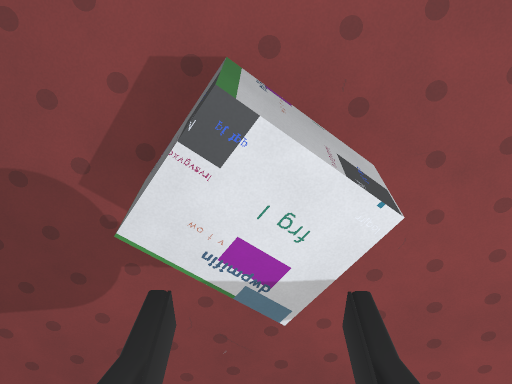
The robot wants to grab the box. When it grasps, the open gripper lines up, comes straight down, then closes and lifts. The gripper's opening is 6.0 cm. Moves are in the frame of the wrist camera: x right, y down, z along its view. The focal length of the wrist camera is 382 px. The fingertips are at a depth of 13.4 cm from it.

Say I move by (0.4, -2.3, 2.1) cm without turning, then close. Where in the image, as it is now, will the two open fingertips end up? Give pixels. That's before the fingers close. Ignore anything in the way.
(195, 235) and (342, 236)

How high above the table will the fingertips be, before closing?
1.4 cm

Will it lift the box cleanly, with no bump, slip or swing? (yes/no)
no
